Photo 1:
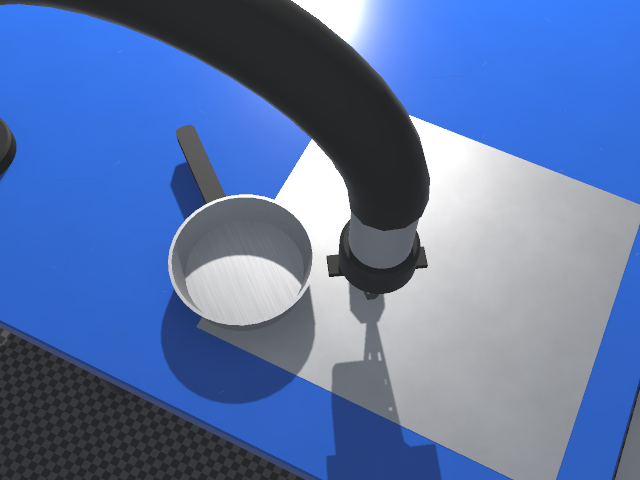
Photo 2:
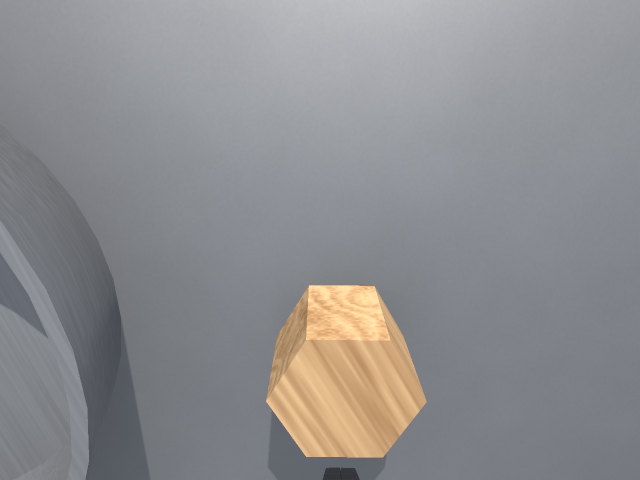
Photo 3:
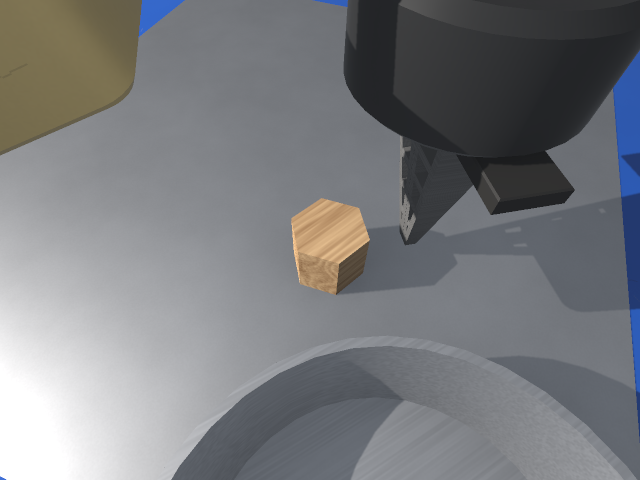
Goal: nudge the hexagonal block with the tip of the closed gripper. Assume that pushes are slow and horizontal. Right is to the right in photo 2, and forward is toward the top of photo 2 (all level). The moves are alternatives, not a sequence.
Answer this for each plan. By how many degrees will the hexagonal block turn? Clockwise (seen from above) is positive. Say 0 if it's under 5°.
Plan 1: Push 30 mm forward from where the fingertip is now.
0
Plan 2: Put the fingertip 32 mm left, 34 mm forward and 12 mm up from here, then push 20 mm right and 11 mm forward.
20
